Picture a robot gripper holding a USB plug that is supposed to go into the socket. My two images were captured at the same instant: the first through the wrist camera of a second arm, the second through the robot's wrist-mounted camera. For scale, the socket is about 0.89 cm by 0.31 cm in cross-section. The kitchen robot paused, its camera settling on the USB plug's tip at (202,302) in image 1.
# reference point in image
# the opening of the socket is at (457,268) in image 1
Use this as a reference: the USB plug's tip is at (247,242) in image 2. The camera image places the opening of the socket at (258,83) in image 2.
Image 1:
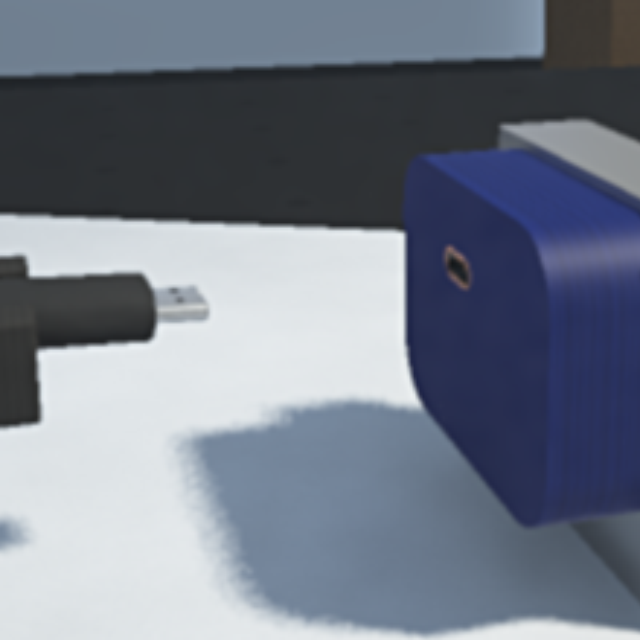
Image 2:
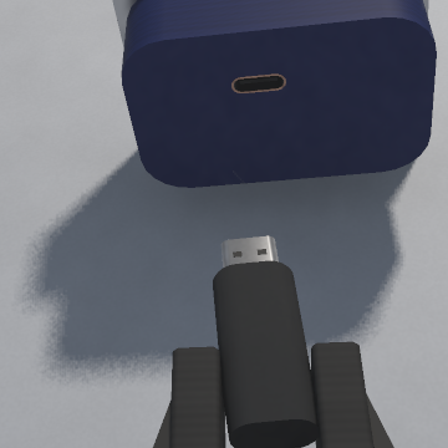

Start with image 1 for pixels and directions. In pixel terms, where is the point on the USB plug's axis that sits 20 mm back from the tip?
(42,312)

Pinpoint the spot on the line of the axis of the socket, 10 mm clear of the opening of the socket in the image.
(385,275)

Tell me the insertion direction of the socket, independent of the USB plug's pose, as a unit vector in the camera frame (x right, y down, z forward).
[0.96, -0.07, 0.27]

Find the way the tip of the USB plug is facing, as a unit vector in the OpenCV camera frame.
[0.94, -0.03, 0.35]

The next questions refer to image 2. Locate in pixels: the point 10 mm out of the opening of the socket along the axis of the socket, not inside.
(261,122)

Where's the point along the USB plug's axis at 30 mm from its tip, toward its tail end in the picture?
(271,416)

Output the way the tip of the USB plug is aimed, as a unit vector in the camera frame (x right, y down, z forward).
[-0.04, -0.65, 0.76]

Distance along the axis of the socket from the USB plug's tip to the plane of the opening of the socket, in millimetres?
33 mm

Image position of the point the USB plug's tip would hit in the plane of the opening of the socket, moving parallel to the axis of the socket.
(241,95)

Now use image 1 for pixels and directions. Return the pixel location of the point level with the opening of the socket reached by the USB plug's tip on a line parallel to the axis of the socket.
(449,278)

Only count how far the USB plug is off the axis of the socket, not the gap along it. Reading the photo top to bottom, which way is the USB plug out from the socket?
Toward the bottom

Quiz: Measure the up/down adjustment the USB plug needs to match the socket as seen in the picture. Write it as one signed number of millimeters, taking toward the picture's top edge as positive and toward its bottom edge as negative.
+1 mm

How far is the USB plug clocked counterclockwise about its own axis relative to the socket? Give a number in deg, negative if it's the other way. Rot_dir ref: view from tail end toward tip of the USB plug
-3

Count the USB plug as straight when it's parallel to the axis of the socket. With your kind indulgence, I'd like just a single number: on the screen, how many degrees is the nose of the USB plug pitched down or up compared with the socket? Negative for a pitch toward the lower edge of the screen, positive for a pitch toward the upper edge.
-2°

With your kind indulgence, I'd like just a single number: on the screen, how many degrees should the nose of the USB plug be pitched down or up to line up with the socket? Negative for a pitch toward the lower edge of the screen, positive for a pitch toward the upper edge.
+2°

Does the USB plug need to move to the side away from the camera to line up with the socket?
No

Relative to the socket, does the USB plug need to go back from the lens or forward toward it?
Forward toward the lens, 4 mm.

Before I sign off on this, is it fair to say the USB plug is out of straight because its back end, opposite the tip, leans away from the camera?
No

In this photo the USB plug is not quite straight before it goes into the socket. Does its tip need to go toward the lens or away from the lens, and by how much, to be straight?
Toward the lens, 5°

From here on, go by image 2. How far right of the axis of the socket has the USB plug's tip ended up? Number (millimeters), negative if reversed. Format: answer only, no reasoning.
-3

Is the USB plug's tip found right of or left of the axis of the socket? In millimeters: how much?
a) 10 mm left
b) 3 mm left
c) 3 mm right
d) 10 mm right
b

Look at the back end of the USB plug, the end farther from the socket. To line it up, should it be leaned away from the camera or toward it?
Away

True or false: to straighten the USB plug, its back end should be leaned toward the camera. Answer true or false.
false
